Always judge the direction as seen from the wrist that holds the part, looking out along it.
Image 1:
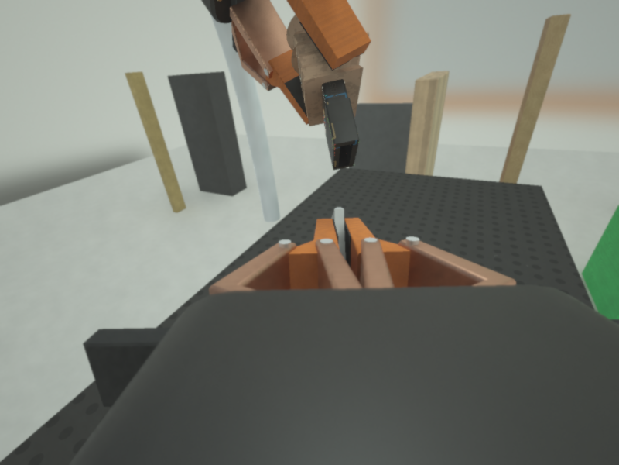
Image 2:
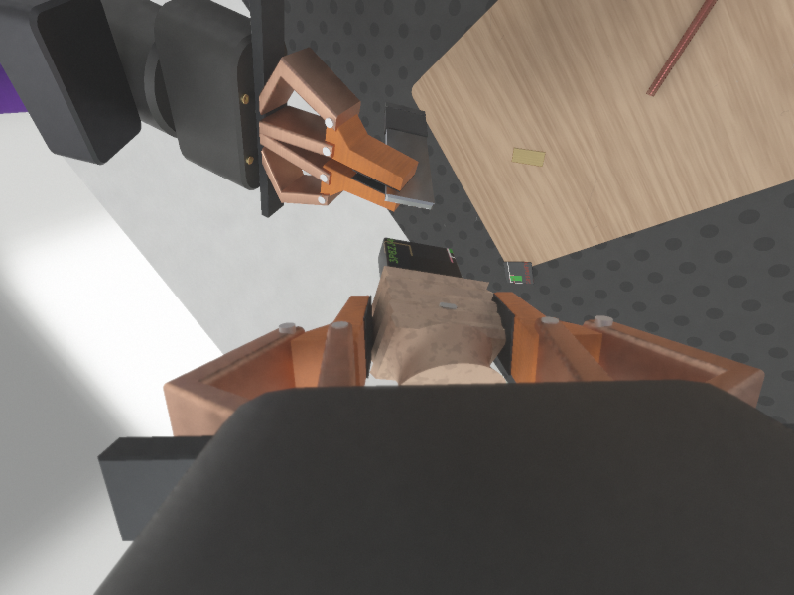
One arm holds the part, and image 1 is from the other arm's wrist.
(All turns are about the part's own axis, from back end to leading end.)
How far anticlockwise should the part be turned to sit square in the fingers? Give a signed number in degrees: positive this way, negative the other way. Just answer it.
17
